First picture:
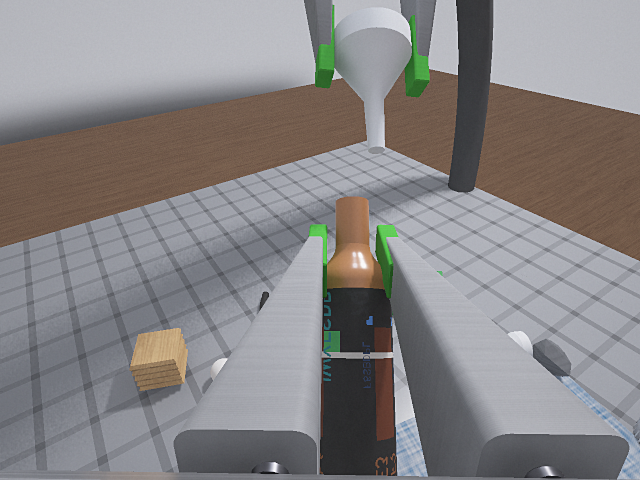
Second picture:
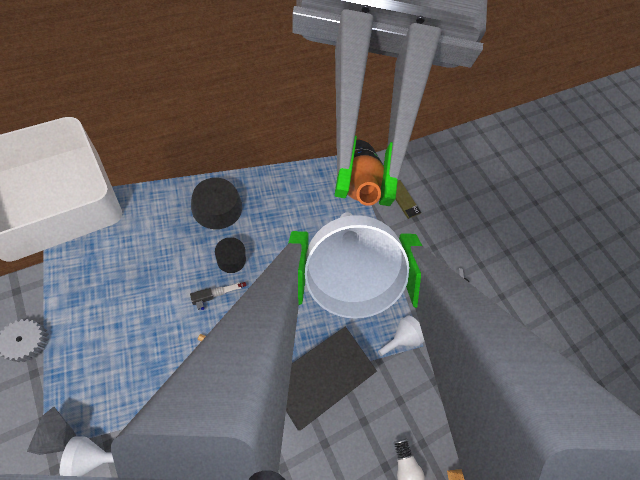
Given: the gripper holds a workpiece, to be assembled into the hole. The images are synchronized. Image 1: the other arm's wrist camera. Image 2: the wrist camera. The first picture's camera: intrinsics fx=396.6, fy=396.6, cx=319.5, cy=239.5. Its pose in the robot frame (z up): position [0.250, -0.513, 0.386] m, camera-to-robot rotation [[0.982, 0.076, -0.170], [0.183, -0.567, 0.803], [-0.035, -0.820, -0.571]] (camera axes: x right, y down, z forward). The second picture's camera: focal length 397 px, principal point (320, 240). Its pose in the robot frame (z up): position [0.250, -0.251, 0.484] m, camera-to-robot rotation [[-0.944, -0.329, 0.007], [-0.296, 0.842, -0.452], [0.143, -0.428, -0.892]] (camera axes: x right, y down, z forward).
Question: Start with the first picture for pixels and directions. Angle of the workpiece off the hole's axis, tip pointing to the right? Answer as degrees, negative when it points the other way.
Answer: 1.4
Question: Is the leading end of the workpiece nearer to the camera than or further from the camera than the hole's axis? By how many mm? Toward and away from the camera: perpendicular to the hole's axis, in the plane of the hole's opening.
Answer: 9 mm further
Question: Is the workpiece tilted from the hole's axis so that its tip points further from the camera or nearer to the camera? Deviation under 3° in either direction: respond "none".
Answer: none
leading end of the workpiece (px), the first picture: (376, 150)
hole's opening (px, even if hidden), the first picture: (352, 202)
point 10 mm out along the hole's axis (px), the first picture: (351, 178)
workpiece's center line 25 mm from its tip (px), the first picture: (373, 99)
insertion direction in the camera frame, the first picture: [-0.01, 0.97, -0.24]
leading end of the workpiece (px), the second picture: (347, 219)
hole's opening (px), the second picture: (368, 193)
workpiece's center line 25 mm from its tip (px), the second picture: (350, 239)
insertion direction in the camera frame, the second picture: [0.03, -0.38, 0.92]
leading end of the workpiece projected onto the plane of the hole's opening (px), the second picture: (345, 203)
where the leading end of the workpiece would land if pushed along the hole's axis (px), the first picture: (378, 208)
